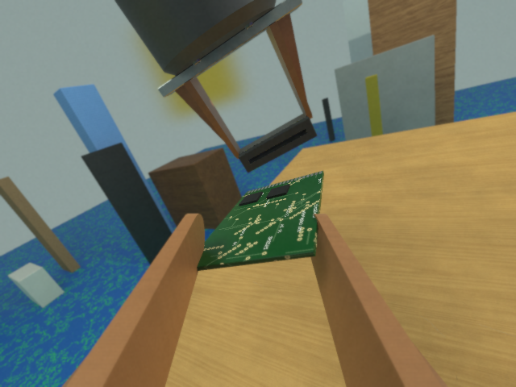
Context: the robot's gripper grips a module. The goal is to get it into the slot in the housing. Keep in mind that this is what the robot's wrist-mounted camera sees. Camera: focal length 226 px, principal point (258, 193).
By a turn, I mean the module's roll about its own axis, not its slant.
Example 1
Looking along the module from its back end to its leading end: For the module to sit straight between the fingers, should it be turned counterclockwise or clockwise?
clockwise

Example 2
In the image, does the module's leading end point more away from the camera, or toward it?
away

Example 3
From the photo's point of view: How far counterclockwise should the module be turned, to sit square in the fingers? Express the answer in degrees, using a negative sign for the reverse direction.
-22.3

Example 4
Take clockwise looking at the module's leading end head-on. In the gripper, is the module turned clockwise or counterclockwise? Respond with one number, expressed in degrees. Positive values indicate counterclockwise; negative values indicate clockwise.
-22.3
